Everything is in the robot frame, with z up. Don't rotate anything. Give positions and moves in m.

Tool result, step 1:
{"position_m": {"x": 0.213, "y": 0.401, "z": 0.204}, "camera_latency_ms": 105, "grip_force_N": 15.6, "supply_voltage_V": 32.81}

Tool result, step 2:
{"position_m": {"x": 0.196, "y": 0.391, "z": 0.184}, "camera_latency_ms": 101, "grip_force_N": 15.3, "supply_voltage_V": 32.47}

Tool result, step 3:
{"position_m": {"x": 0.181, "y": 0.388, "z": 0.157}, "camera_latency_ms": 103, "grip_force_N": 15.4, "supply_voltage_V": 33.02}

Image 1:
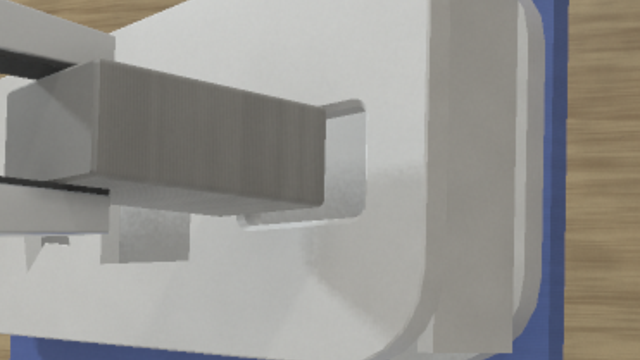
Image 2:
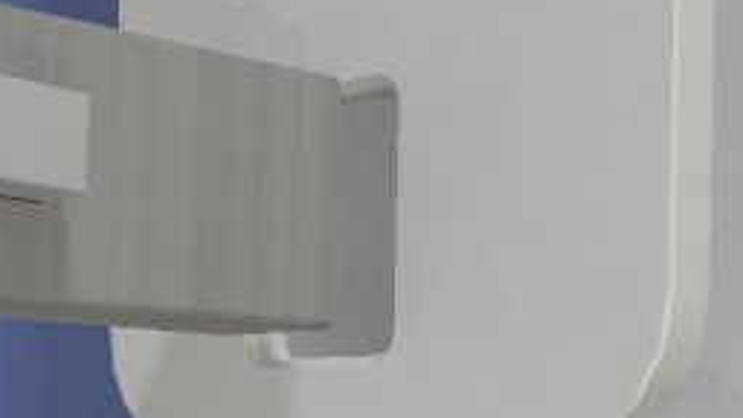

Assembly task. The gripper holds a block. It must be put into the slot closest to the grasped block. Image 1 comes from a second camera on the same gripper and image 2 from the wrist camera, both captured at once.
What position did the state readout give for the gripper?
{"x": 0.181, "y": 0.388, "z": 0.157}
